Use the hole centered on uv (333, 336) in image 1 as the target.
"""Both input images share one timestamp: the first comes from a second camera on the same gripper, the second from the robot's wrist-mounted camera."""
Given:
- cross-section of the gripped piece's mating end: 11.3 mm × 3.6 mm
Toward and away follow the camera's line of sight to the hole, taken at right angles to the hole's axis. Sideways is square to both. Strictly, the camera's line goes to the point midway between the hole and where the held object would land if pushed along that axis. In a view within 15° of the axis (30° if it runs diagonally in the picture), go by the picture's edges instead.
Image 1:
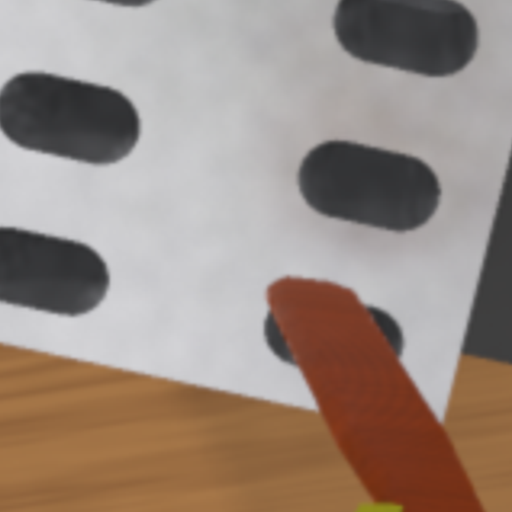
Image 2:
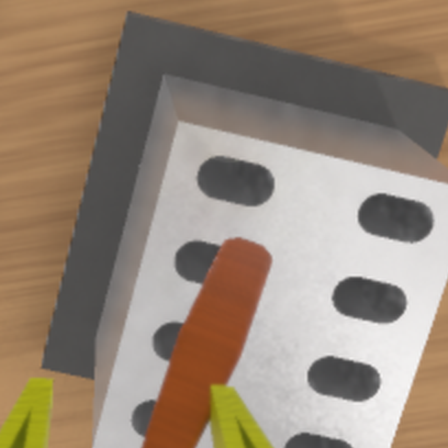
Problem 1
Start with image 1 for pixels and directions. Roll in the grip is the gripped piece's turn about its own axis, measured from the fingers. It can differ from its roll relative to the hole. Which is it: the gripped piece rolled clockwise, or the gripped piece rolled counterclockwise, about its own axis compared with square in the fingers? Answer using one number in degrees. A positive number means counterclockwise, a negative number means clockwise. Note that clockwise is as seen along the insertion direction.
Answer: -11
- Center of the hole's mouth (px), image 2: (235, 181)
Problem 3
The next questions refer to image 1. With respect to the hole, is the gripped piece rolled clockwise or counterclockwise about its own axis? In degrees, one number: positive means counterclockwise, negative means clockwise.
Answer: -1
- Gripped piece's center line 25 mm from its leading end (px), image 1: (351, 366)
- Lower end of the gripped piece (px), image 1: (305, 286)
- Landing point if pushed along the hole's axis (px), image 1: (316, 254)
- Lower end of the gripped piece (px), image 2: (250, 245)
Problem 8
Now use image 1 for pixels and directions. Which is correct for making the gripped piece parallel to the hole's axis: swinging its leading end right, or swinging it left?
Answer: Right
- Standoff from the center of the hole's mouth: 10.5 mm
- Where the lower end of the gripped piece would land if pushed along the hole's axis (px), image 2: (243, 228)
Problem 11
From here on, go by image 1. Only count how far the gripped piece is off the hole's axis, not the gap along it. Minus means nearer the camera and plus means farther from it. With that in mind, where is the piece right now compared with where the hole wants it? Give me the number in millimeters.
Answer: -10.3 mm
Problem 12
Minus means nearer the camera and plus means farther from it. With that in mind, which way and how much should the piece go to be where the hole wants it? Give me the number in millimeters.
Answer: +10.3 mm
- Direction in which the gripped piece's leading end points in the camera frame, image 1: [-0.32, -0.16, 0.93]
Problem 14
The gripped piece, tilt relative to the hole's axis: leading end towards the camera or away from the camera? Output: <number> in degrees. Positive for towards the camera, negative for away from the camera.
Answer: -7
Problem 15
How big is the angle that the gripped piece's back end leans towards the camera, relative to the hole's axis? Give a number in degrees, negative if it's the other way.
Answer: +7
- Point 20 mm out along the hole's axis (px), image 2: (249, 211)
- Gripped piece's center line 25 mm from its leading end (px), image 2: (229, 297)
